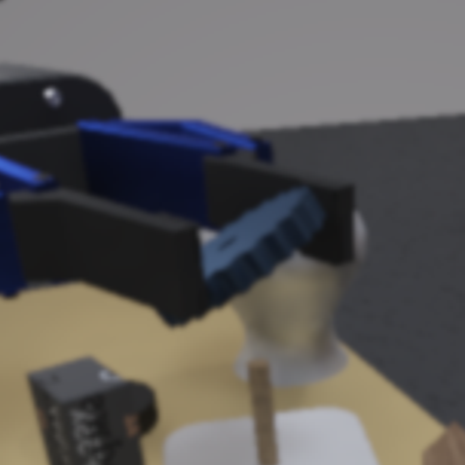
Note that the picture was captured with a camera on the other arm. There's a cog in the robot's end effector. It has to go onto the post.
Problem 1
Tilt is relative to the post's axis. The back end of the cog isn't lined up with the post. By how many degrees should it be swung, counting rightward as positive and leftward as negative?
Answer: +30.1°
